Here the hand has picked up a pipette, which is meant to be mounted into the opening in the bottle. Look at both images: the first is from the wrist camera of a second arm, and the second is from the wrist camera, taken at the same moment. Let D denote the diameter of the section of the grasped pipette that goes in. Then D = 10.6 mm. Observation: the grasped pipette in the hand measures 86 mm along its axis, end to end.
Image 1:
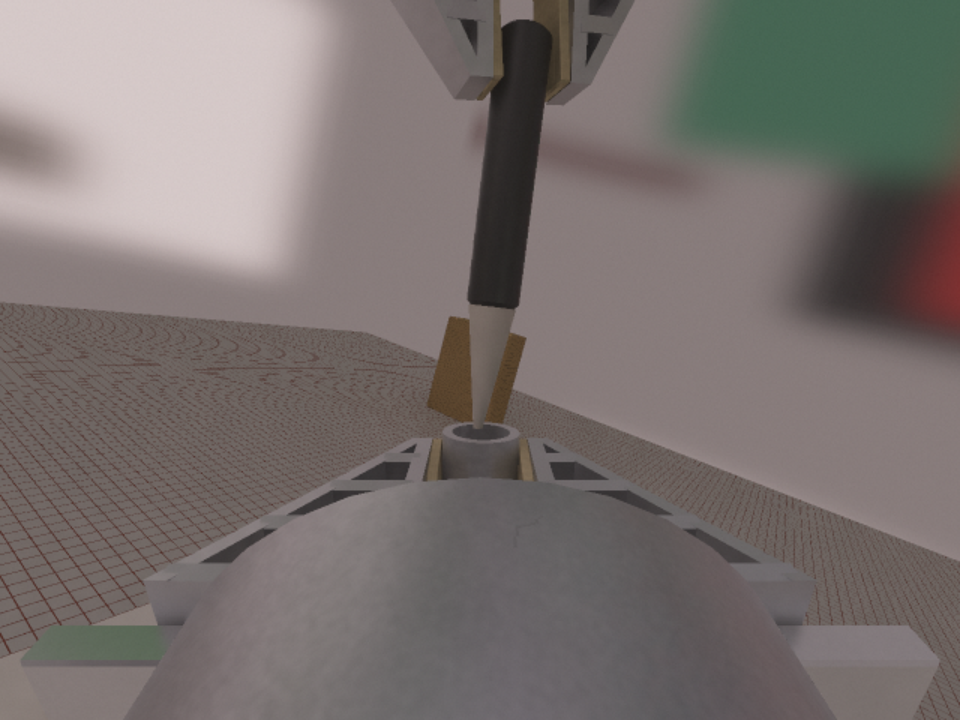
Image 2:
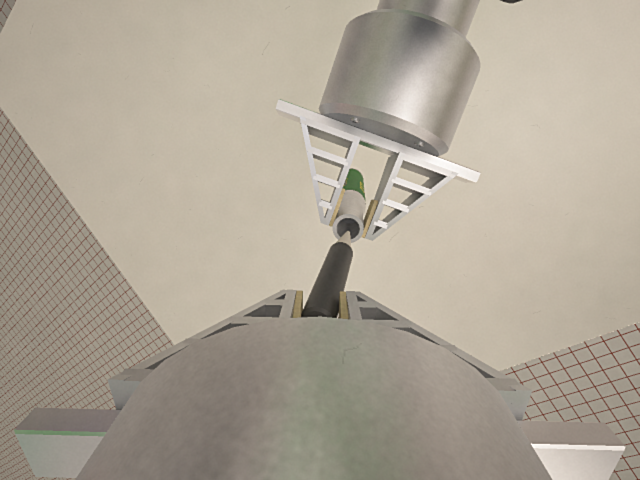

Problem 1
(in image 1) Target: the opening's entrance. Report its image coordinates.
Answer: [481, 431]
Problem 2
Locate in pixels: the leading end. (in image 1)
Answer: [477, 427]
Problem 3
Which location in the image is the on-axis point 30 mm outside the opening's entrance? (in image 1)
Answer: [485, 296]
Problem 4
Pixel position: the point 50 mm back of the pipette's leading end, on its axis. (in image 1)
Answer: [504, 204]
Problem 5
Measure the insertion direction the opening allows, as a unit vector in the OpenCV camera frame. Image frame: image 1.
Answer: [-0.03, 0.99, 0.13]
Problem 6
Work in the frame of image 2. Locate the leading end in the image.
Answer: [348, 232]
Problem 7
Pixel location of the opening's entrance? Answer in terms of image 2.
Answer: [348, 228]
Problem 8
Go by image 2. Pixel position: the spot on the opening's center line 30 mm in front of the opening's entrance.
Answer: [346, 250]
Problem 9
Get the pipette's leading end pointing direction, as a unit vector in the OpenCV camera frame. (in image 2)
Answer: [0.20, -0.36, 0.91]
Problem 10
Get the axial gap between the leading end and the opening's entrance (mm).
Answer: 0.3 mm
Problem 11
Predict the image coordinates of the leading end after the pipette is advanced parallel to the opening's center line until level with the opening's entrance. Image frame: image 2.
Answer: [348, 232]
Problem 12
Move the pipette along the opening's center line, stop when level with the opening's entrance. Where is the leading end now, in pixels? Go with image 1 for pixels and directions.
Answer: [477, 429]
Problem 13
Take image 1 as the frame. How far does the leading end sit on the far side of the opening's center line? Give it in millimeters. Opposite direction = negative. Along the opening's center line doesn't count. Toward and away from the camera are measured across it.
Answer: 2.1
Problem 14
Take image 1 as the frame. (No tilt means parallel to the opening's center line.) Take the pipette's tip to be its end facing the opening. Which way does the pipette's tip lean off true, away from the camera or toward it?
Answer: Toward
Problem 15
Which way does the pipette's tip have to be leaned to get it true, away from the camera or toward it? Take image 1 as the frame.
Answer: Away
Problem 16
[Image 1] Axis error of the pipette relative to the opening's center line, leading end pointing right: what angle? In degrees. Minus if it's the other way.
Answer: -5.2
